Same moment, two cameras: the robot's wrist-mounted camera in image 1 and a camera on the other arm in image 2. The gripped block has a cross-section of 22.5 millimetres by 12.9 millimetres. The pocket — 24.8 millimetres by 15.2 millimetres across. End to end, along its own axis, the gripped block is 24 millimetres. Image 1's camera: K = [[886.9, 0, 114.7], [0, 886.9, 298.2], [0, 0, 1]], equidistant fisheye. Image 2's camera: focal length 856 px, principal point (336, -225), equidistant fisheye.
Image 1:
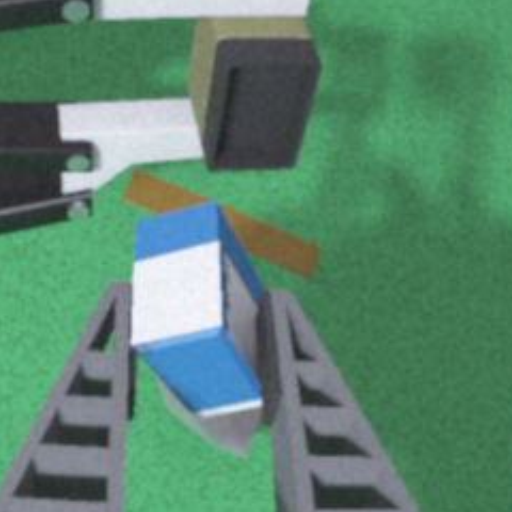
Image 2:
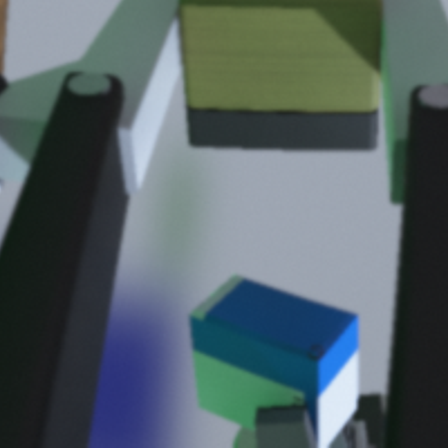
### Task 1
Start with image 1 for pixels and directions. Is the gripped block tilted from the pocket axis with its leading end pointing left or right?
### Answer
Right
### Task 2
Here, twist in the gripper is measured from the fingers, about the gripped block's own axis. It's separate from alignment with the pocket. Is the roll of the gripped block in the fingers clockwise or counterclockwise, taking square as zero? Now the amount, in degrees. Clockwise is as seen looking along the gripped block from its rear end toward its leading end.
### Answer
28 degrees counterclockwise
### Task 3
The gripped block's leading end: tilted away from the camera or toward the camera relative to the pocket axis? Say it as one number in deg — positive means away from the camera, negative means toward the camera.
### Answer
3
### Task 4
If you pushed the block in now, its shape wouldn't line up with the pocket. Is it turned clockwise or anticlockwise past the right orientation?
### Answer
It's turned anticlockwise past it.
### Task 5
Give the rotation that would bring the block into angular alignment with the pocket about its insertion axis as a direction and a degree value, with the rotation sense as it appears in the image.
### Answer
clockwise 28 deg
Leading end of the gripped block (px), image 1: (202, 250)
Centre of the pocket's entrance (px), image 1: (262, 119)
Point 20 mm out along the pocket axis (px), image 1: (287, 203)
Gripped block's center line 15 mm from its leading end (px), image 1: (204, 330)
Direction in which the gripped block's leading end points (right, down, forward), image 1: [0.04, -0.81, 0.58]
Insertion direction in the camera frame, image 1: [-0.10, -0.82, 0.57]
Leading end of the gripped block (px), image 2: (273, 311)
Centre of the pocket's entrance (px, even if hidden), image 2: (284, 116)
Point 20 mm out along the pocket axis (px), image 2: (286, 214)
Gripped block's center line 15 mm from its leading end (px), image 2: (276, 378)
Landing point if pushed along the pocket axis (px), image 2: (267, 178)
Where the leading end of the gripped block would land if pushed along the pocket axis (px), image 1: (177, 128)
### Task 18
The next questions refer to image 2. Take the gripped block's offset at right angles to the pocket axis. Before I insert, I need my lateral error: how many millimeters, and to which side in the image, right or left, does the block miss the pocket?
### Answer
2.6 mm, left
